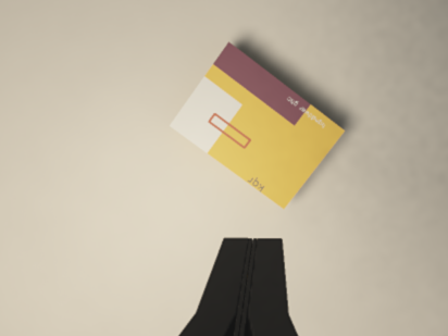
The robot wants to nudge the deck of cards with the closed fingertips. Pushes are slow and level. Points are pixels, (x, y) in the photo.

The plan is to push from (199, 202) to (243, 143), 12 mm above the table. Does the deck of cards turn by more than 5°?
No

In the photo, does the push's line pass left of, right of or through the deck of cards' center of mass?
Through it

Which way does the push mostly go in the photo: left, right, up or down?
up
